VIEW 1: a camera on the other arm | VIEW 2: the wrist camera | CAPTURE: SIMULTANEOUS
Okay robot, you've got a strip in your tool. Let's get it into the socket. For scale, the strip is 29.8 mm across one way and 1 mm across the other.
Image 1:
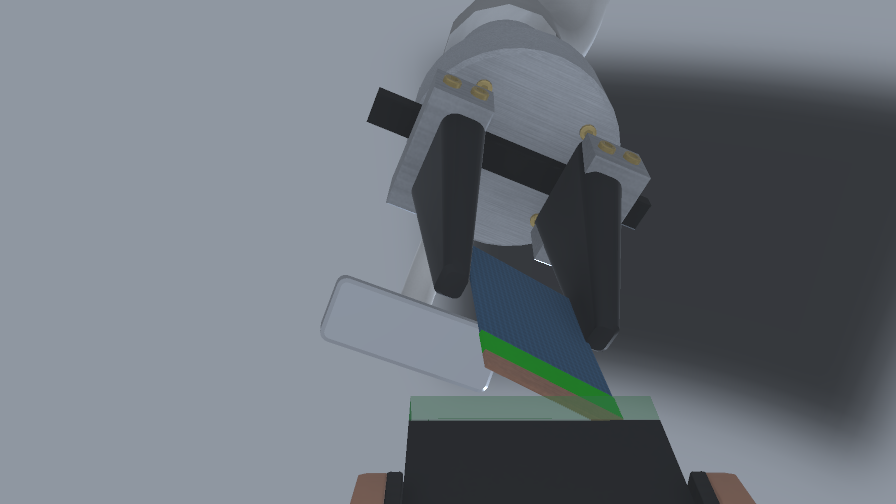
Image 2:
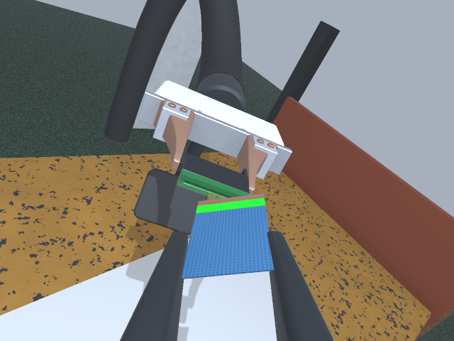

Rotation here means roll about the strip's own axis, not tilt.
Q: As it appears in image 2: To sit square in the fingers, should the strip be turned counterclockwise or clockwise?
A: Clockwise

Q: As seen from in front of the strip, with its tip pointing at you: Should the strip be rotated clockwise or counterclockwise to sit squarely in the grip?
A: Counterclockwise

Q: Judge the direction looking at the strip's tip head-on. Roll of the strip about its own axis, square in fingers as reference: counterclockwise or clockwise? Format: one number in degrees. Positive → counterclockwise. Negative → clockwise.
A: -9.3
